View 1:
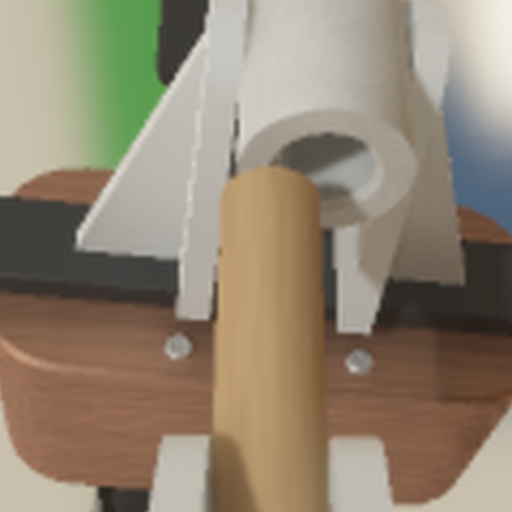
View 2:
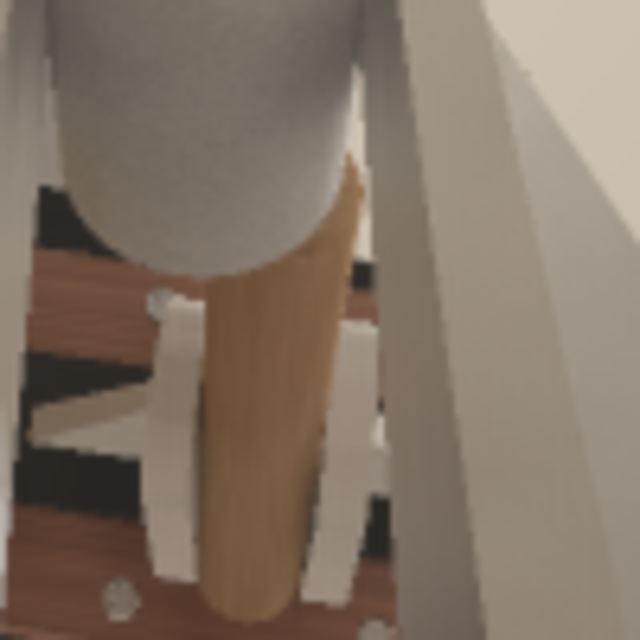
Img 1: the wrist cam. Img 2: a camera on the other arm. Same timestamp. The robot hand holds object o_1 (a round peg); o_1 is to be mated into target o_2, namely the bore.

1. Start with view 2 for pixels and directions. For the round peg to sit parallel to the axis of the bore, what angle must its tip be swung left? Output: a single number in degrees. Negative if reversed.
1

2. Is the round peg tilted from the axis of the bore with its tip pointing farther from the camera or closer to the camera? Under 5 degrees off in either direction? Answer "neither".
neither
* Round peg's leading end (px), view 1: [270, 193]
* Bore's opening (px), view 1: [325, 173]
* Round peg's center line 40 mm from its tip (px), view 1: [270, 471]
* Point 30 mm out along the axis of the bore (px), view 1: [329, 368]
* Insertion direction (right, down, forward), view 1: [0.02, -0.88, 0.48]
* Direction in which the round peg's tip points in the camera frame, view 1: [0.01, -0.88, 0.48]
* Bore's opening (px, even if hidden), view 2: [202, 144]
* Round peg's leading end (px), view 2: [287, 178]
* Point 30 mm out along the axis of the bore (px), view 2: [199, 321]
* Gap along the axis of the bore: 3.5 mm
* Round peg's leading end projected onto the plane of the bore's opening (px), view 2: [289, 155]
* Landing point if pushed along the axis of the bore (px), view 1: [270, 173]
